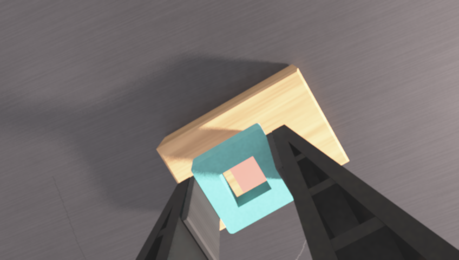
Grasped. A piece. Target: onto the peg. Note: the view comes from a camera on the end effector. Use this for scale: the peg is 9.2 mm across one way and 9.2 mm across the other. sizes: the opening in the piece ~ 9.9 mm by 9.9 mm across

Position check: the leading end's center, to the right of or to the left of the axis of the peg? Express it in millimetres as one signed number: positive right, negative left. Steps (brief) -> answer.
Leading end at [243, 172], peg at [249, 172]
Gap along the axis ≈ 12.3 mm
Pushed straight on, it lands at [243, 160]
Its miss has a component of 5.1 px left
Scale that way ≈ 3.37 px/mm
Offset = 5.1 / 3.37 = 1.5 mm
So: -1.5

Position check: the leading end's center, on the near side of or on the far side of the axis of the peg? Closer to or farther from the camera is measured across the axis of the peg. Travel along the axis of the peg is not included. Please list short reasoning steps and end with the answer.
Leading end at [243, 172], peg at [249, 172]
Gap along the axis ≈ 12.3 mm
Pushed straight on, it lands at [243, 160]
Its miss has a component of 11.8 px to the near side
Scale that way ≈ 3.25 px/mm
Offset = 11.8 / 3.25 = 3.6 mm
So: near side

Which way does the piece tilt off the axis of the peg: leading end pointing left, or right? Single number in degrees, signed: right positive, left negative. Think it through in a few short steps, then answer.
Leading end at [243, 172]
10 mm back along its center line: [245, 184]
If it were straight, that would be at [243, 184]
The difference has a component of 2.0 px right
At about 3.99 px/mm, that's 2.0 / 3.99 = 0.5 mm
Its rear end leans asin(0.5 / 10) = 3° that way, so its leading end points left
So: -3

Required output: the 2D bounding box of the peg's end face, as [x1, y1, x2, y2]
[228, 152, 270, 192]

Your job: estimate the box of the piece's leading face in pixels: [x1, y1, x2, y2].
[191, 121, 295, 222]

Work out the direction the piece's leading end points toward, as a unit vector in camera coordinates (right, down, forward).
[-0.02, -0.19, 0.98]
